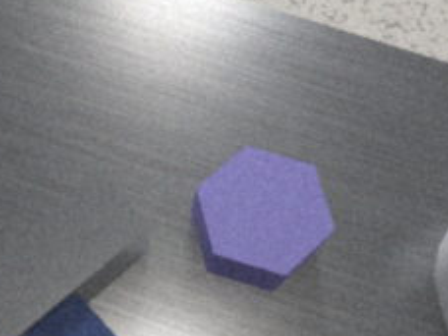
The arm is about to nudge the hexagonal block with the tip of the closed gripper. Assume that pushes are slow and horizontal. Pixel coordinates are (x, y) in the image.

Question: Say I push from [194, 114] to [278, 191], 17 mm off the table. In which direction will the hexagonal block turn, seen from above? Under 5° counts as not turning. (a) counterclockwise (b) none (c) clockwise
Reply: c
